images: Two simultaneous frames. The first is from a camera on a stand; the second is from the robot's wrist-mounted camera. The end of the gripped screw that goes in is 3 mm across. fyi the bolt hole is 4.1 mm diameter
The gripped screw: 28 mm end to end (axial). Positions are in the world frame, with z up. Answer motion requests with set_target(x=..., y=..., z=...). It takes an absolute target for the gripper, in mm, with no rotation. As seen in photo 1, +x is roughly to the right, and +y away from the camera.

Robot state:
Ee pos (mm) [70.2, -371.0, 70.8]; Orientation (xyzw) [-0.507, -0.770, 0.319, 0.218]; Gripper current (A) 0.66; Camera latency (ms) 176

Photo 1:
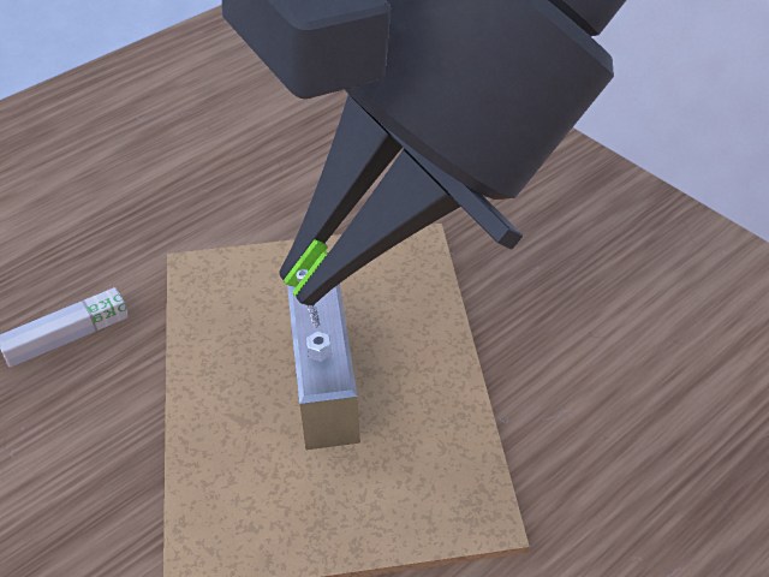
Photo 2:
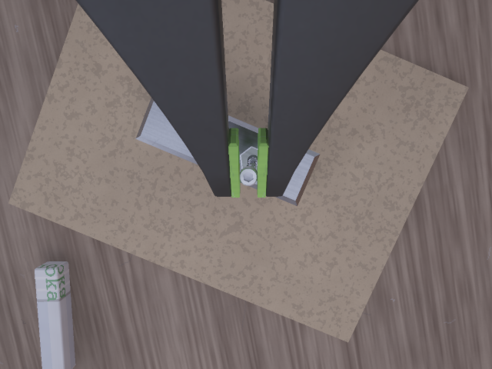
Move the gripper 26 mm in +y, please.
set_target(x=70.2, y=-345.0, z=70.8)

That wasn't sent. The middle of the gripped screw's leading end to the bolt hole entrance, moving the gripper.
set_target(x=70.2, y=-371.0, z=62.3)
